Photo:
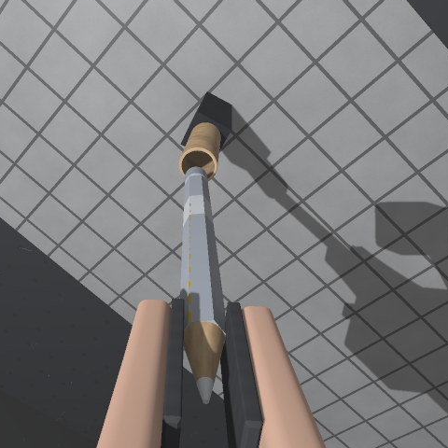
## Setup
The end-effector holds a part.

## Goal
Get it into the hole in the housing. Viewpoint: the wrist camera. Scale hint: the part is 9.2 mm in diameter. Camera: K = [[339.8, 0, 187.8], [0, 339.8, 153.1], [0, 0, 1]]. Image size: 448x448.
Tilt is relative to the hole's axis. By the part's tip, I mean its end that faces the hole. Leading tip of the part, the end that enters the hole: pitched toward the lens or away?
Away

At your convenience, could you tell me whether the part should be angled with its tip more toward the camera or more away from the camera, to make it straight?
Toward

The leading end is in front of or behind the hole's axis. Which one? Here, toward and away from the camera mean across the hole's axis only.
behind

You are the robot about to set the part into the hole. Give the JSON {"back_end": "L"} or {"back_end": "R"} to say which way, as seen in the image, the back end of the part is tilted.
{"back_end": "R"}

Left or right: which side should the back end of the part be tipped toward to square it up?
Left
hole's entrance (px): [198, 166]
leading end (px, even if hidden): [196, 176]
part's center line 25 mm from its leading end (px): [197, 202]
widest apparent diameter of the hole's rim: 33 px
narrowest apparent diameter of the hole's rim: 31 px
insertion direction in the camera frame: [0.12, -0.33, 0.94]
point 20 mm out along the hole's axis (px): [192, 185]
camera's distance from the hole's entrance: 14.8 cm
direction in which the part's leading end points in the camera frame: [0.01, -0.29, 0.96]
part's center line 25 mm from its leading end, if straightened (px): [188, 204]
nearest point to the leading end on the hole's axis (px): [196, 172]
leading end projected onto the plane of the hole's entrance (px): [197, 169]
